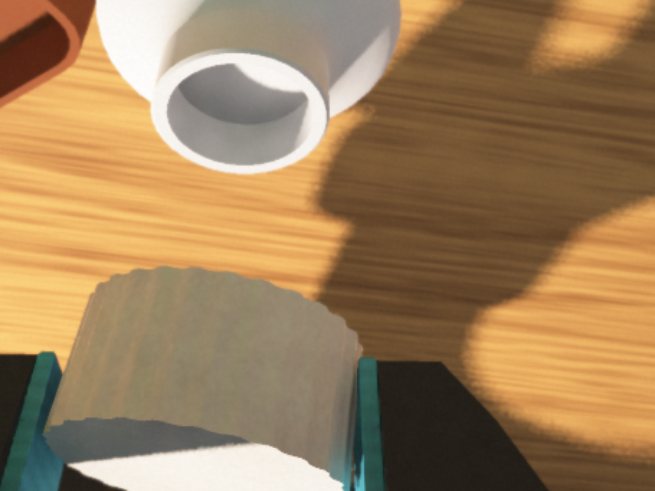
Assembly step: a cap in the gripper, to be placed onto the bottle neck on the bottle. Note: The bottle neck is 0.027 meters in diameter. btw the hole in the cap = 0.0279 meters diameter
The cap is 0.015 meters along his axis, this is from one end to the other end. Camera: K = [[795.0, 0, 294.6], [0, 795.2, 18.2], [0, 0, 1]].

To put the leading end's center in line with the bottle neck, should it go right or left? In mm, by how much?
1 mm left
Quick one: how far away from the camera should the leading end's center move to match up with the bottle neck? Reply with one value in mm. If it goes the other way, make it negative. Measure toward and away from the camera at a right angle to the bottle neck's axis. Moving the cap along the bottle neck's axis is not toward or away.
2
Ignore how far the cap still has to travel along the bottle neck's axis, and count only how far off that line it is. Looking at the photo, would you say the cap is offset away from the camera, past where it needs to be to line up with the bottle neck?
No
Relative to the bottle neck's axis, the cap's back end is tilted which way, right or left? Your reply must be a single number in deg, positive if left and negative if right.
7
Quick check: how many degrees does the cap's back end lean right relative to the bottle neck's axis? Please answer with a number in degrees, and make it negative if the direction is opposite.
-7
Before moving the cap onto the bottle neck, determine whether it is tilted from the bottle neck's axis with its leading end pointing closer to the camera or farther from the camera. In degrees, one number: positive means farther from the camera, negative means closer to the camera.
-8
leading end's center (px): (224, 332)
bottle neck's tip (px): (240, 117)
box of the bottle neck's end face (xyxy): [153, 53, 325, 172]
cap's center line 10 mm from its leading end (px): (204, 426)
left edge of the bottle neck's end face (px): (153, 109)
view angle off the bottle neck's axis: 47 degrees
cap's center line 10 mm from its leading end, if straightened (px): (216, 422)
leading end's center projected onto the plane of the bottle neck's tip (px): (244, 108)
